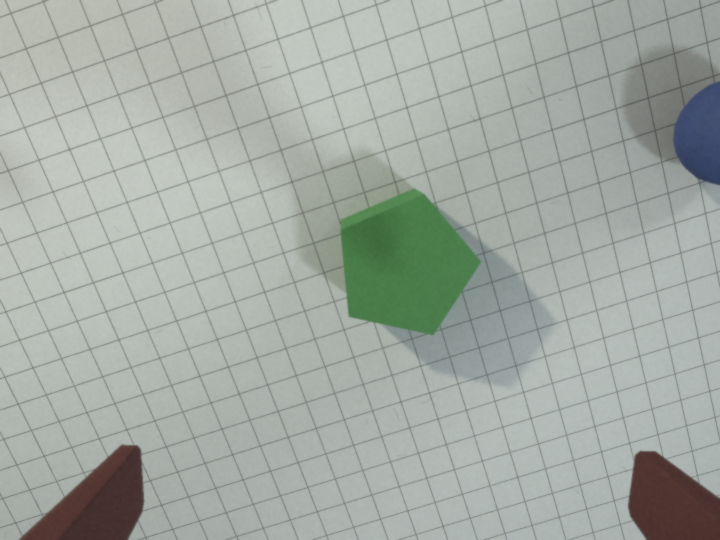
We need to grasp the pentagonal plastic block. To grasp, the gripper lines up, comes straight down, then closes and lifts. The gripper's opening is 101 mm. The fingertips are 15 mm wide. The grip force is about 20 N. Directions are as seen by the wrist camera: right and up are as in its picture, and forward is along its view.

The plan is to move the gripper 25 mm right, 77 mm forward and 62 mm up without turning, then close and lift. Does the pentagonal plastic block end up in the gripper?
Yes.

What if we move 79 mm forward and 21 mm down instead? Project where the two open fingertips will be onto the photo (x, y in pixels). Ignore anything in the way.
(231, 452) and (522, 456)

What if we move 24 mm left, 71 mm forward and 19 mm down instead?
(153, 454) and (457, 458)

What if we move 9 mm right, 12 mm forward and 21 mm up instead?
(205, 362) and (645, 369)

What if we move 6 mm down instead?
(142, 506) and (631, 511)

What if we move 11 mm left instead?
(90, 475) and (579, 480)

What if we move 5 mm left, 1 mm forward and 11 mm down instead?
(121, 525) and (607, 529)

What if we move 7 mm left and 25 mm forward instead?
(155, 438) and (557, 443)

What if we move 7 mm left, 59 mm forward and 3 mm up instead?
(194, 395) and (517, 400)
